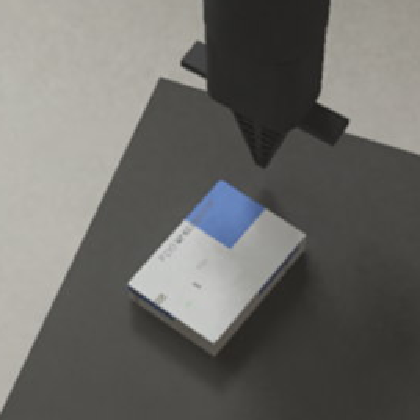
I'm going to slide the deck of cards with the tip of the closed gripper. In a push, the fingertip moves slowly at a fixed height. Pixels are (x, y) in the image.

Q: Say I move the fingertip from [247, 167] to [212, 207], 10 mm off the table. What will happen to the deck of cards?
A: It slides, and turns counterclockwise by about 10° (seen from above).
